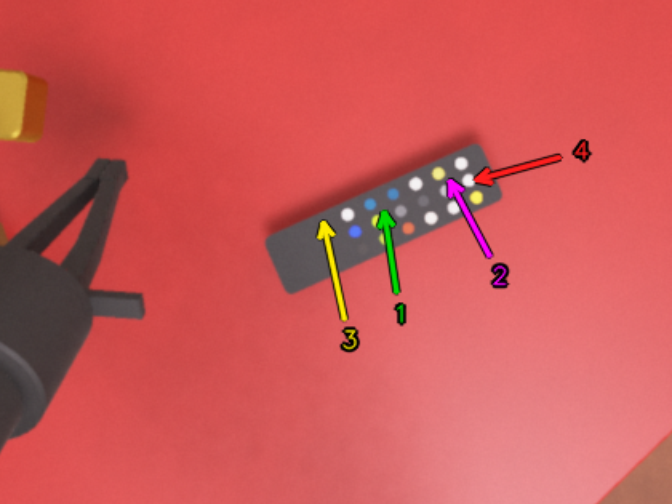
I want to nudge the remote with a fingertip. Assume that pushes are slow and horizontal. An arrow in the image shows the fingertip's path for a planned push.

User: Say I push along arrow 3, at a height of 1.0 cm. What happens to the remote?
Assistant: It slides, and turns clockwise by about 25° (seen from above).
